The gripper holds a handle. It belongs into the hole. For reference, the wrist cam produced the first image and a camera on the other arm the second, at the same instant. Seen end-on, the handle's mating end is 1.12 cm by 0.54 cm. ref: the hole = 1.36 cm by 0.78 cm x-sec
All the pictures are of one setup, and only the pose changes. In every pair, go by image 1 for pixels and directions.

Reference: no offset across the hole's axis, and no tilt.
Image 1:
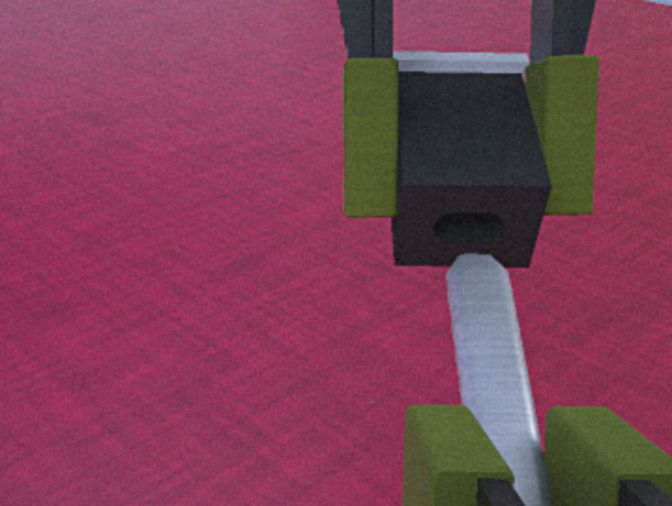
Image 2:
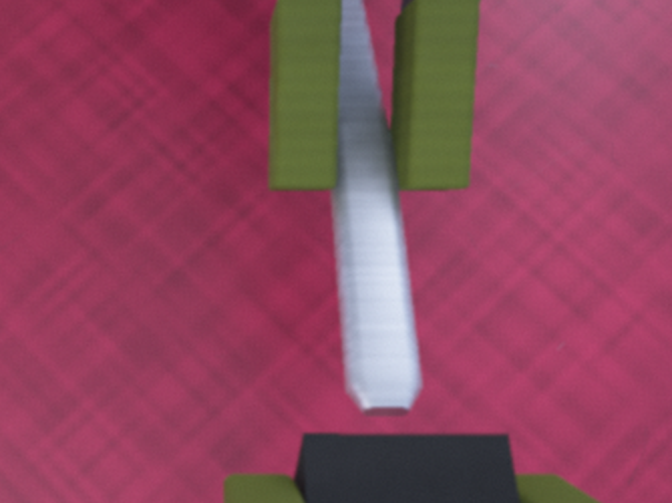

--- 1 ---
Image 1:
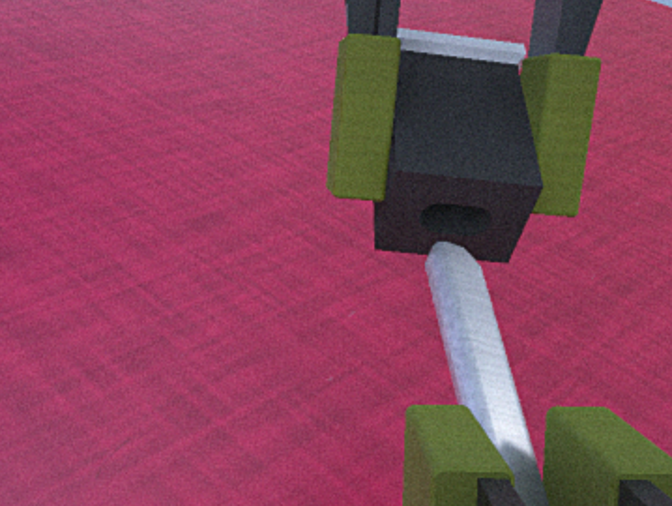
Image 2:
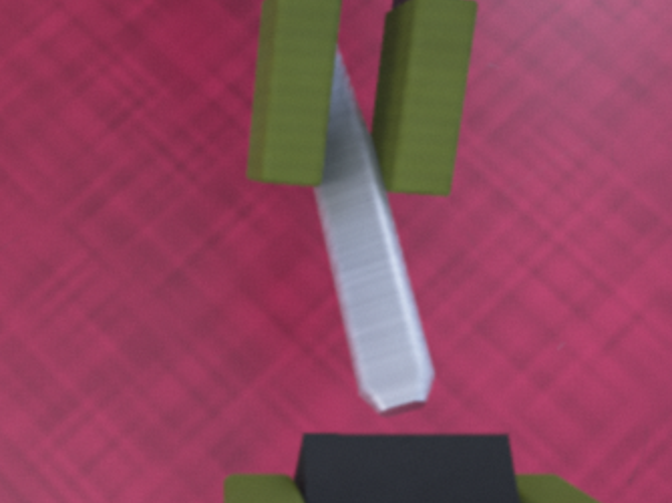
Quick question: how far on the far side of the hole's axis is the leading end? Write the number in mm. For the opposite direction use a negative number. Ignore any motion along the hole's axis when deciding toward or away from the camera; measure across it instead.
-1.5

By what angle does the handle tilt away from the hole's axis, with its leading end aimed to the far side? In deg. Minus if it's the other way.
-2

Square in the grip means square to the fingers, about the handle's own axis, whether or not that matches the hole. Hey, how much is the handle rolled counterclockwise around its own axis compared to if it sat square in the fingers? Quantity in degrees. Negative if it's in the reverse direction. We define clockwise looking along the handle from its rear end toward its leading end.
-30

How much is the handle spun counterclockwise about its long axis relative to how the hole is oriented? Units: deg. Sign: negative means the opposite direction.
-23

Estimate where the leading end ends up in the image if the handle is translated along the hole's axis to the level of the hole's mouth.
(445, 215)

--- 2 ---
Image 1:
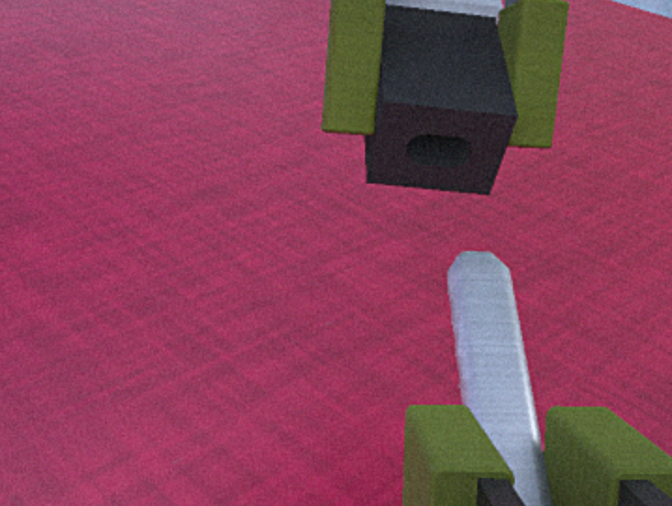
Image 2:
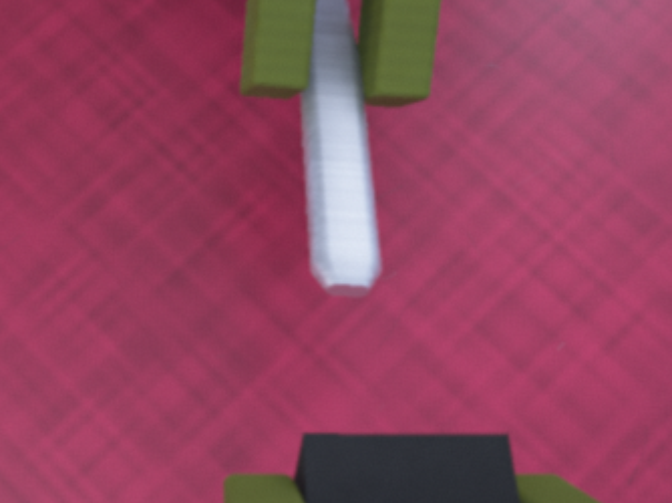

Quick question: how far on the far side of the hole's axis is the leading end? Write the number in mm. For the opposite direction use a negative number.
1.2

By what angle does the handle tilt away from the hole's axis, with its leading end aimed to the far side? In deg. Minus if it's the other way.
0

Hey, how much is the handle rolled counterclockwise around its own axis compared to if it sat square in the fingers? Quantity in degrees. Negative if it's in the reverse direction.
0

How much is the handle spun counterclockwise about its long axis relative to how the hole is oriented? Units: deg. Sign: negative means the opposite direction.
6

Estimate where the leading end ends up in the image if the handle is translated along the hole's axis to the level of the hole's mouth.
(459, 152)

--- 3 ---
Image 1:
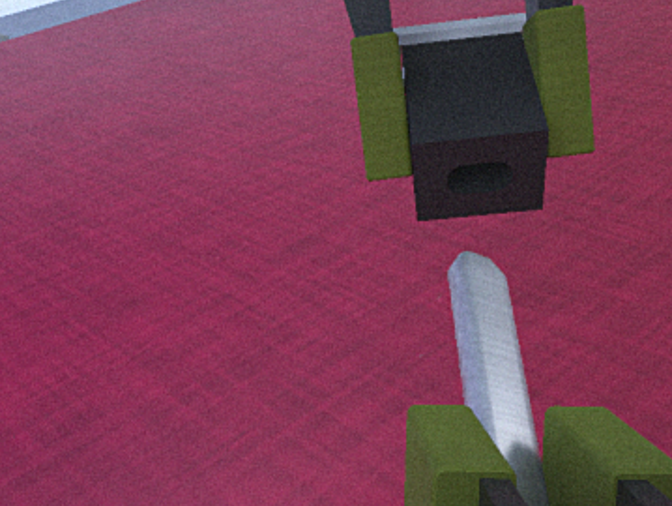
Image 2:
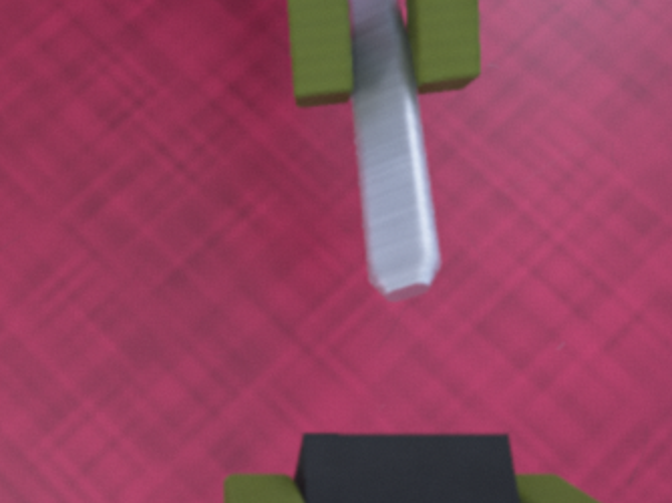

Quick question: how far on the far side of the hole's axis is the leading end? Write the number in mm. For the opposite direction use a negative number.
-4.2

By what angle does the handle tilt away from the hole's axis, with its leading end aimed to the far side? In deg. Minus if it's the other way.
0

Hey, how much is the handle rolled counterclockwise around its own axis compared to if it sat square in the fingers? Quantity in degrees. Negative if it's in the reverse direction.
-23

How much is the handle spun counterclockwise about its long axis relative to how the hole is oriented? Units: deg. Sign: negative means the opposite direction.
-32

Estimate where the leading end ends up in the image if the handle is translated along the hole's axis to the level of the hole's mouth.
(459, 166)
